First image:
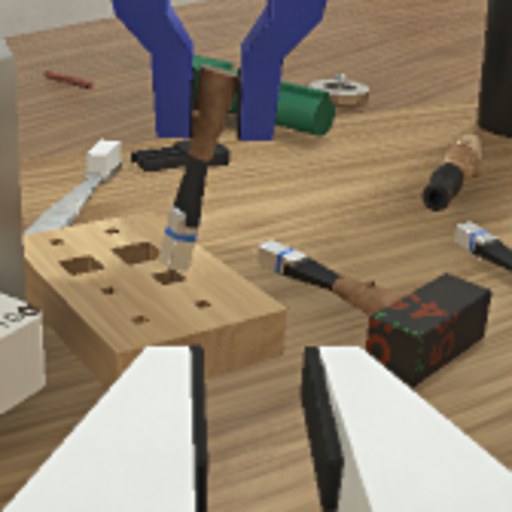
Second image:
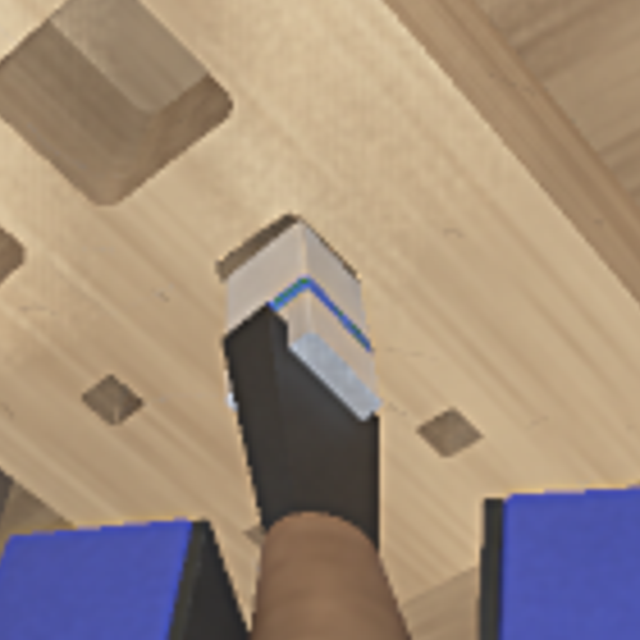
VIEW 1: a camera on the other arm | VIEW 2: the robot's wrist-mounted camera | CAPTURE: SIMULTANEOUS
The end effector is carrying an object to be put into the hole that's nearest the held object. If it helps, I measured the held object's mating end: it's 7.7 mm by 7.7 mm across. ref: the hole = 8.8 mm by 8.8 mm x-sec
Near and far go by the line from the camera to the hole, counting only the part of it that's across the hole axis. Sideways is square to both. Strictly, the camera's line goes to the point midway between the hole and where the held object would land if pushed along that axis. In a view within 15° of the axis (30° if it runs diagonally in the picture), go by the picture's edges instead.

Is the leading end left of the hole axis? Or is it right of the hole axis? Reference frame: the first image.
Right
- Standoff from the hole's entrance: 3.2 mm
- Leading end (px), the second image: (292, 281)
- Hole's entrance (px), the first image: (168, 277)
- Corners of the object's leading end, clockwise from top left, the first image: (157, 260), (177, 262), (189, 271), (167, 270)
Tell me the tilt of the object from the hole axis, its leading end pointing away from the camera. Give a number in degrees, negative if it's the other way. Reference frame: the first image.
-7.1
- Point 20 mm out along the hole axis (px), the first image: (169, 218)
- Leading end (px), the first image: (173, 266)
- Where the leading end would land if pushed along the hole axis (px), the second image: (298, 258)
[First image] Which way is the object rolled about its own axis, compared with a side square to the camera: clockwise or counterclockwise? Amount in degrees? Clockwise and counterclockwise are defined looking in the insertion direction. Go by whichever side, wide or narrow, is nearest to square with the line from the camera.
Unclear from this view: probably between 20.0° clockwise and 39.0° counterclockwise. I'd look again from closer, or from another side.
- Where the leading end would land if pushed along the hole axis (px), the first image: (172, 275)
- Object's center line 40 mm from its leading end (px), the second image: (328, 612)
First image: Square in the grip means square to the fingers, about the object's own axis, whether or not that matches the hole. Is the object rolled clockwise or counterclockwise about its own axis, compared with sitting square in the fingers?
Counterclockwise
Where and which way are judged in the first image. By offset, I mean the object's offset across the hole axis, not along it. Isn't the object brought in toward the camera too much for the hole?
No
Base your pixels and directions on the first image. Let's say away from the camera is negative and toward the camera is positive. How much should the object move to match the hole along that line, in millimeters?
+1.5 mm
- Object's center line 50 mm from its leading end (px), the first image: (210, 112)
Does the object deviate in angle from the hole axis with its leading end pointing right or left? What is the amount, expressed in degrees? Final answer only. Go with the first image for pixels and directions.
Left, 12.4°
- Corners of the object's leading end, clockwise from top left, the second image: (222, 279), (300, 217), (362, 285), (286, 344)
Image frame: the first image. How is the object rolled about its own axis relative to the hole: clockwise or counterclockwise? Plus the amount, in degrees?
Clockwise, 2.1°
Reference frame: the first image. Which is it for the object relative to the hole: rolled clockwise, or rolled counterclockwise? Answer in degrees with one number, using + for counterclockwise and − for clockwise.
-2.1
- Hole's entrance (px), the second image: (287, 275)
